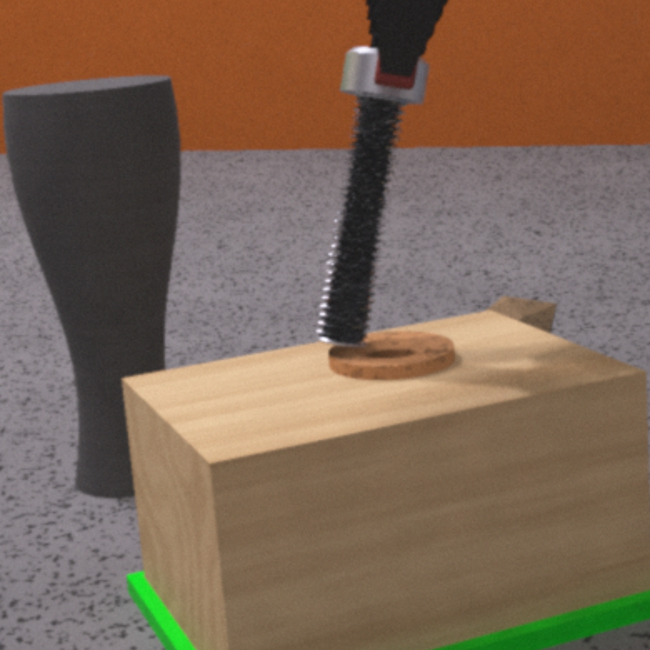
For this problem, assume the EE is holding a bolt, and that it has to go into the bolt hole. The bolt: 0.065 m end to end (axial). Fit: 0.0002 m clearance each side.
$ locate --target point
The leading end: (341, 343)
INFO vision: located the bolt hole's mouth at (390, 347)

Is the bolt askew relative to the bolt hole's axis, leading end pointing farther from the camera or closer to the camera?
Closer

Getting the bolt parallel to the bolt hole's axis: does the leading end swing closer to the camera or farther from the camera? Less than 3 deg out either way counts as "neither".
Farther

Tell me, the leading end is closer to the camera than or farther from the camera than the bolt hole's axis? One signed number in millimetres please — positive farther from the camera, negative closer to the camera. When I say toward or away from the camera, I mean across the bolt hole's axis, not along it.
0.2

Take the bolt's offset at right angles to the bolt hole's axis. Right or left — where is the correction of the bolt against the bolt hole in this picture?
Right

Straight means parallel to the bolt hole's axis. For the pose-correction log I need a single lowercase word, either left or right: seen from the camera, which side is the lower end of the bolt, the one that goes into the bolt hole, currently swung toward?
left

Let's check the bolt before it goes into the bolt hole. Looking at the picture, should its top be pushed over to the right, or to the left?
Left
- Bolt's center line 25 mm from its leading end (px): (359, 233)
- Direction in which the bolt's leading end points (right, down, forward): [-0.16, 0.99, 0.06]
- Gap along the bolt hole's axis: 1.7 mm
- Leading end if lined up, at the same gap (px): (390, 340)
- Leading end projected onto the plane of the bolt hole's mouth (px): (341, 351)
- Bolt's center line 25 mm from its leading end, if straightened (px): (332, 233)
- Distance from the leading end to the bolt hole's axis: 11.0 mm
